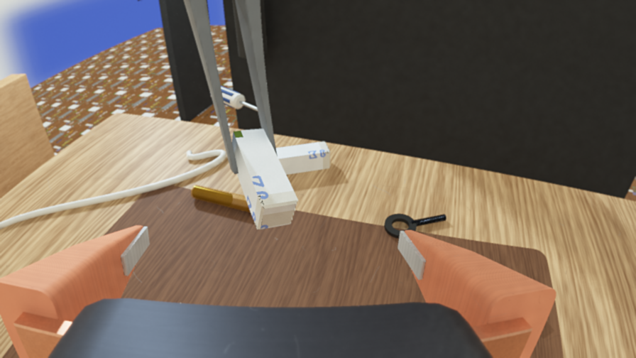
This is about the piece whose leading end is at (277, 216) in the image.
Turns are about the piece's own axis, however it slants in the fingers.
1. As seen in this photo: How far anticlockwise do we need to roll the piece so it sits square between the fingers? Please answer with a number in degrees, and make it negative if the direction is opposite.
10.0
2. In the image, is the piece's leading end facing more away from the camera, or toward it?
Toward
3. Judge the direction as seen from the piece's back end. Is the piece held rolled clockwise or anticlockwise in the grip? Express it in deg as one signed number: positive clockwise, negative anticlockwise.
-10.0
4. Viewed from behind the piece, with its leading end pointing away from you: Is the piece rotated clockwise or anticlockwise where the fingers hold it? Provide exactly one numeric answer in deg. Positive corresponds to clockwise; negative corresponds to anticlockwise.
-10.0
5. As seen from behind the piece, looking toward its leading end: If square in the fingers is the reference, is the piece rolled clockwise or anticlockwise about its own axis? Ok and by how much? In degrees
10.0 degrees anticlockwise
